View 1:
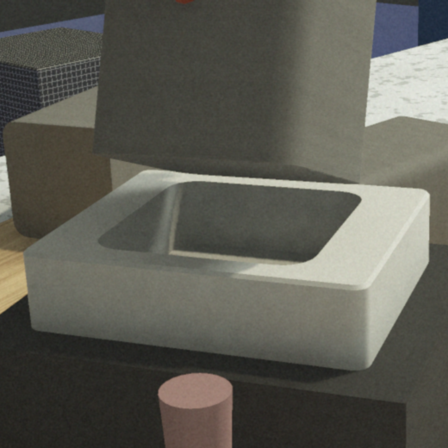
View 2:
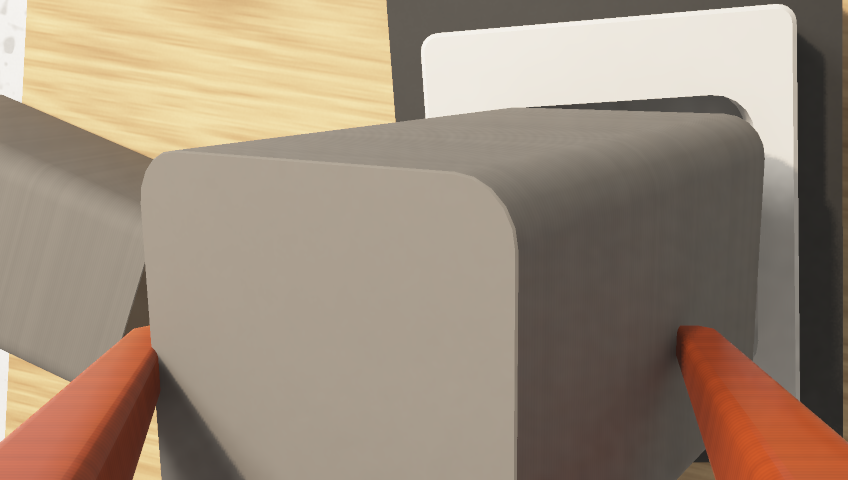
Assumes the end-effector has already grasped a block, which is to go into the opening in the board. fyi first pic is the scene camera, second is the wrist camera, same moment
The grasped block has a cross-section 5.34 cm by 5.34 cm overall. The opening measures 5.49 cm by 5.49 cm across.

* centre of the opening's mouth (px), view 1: (235, 218)
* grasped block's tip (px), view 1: (231, 169)
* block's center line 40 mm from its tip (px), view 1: (245, 8)
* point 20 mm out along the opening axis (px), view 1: (231, 141)
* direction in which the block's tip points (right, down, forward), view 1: [-0.09, 1.00, -0.01]
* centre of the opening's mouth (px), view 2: (608, 243)
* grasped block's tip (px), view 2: (608, 257)
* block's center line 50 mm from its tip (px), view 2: (460, 326)
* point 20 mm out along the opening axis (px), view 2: (604, 264)
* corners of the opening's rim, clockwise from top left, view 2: (461, 111), (754, 92), (758, 379), (478, 379)
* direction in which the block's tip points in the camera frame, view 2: [0.57, -0.17, 0.80]
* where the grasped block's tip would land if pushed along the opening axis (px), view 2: (610, 245)
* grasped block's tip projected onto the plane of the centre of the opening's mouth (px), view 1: (233, 218)
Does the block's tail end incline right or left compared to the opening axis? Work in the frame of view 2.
left
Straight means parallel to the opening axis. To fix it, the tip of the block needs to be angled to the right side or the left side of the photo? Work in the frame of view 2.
It needs to be angled to the left side.
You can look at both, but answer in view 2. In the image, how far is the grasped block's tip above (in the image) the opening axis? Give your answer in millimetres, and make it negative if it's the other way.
-0.3
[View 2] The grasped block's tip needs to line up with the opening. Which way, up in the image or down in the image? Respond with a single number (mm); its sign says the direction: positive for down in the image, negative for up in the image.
-0.3
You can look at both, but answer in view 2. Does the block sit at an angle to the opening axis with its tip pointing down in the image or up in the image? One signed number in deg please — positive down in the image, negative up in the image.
-2
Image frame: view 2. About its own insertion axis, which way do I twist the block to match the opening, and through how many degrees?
Counterclockwise, through 4 degrees.
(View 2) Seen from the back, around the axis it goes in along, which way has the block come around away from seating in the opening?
Clockwise
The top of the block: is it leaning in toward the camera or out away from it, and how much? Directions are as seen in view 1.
Out away from the camera, 21 degrees
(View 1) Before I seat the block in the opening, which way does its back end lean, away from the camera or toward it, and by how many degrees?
Away from the camera, by 21 degrees.
